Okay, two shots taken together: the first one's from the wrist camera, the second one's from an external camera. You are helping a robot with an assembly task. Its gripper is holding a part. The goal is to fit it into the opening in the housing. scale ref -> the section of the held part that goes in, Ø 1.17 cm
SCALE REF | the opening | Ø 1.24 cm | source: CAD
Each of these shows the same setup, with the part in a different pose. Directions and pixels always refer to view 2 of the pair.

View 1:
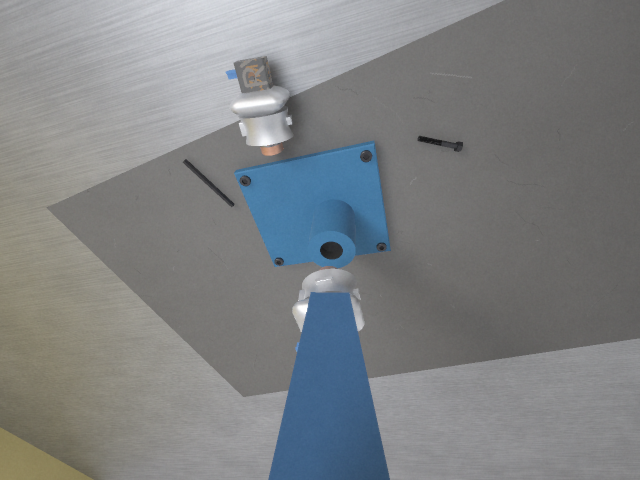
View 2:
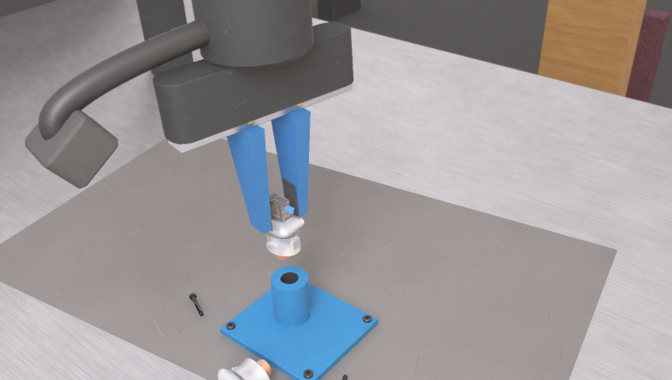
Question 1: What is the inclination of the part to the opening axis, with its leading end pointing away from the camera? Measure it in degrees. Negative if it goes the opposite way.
-2
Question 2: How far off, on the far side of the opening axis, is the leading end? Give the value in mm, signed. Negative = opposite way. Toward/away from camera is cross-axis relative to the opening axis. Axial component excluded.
-1.4
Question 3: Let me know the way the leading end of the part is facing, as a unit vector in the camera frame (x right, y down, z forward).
[0.06, 0.85, 0.52]

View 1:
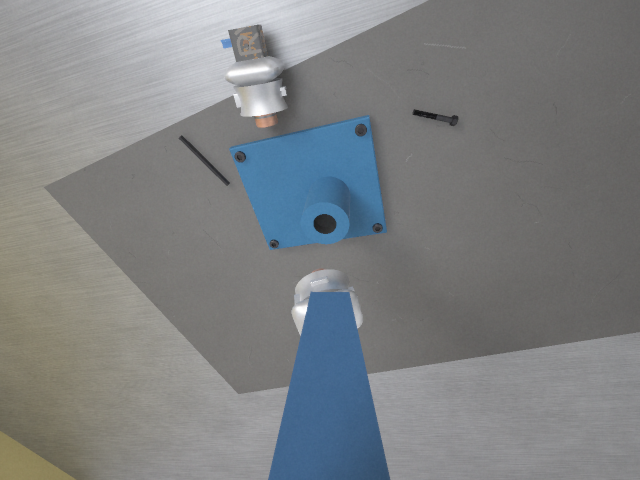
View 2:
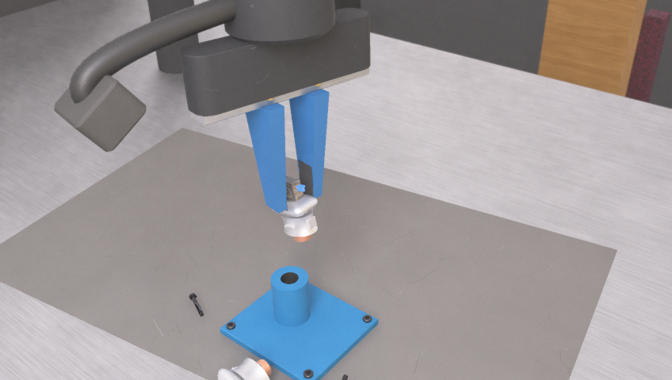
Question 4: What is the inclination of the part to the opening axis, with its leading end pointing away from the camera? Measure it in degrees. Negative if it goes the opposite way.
-9
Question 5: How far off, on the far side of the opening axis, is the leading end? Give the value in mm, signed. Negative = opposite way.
7.2
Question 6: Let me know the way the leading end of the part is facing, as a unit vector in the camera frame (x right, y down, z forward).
[0.20, 0.89, 0.42]

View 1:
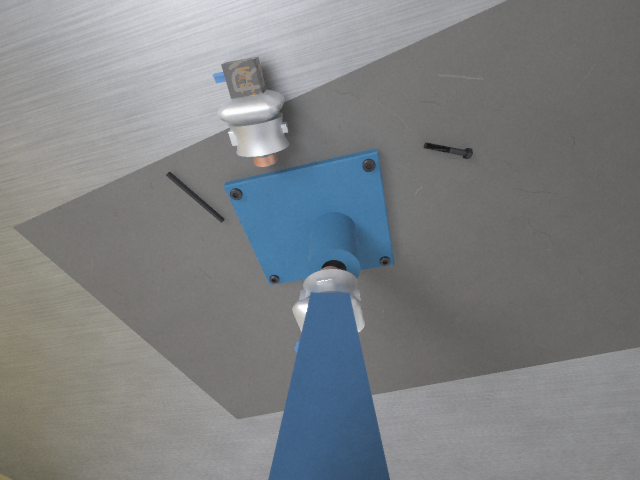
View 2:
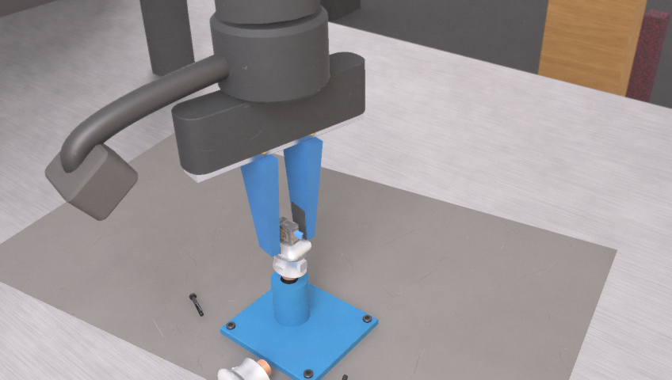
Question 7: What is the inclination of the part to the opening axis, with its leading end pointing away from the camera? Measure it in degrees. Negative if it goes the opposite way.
1
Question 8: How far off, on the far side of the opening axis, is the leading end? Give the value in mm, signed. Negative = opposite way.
-1.4
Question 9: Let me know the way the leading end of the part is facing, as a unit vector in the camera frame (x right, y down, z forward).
[0.02, 0.82, 0.57]

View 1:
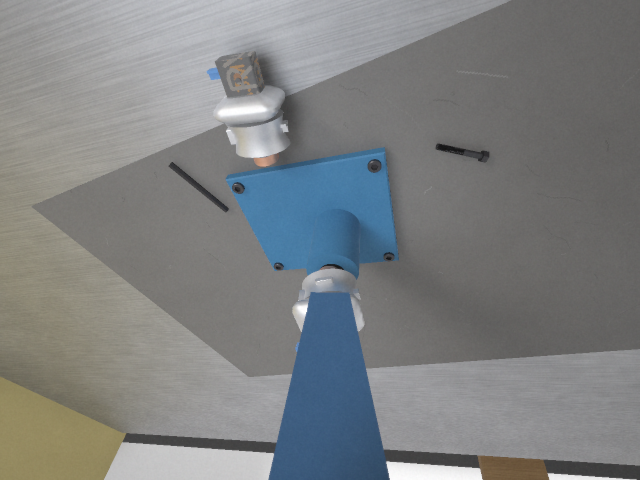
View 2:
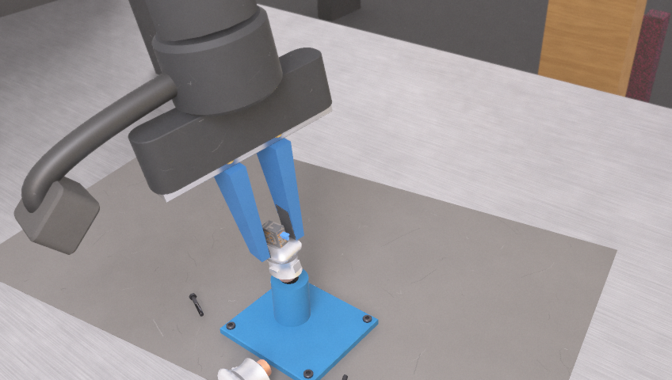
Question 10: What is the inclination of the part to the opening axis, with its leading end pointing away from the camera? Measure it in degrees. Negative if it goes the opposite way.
0
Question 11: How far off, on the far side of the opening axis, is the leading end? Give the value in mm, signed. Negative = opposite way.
-2.1
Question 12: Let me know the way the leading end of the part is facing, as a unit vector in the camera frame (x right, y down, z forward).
[0.19, 0.81, 0.56]

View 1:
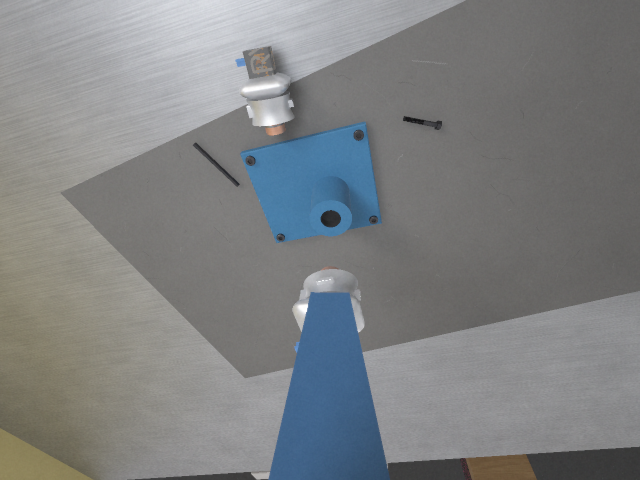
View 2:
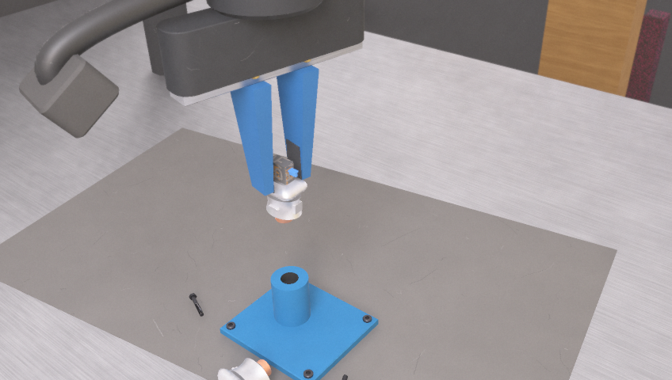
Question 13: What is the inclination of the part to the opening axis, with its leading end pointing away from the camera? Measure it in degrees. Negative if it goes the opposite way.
2
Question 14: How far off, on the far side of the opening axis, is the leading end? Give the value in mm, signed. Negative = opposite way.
0.1
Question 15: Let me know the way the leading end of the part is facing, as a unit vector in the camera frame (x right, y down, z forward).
[0.01, 0.82, 0.57]
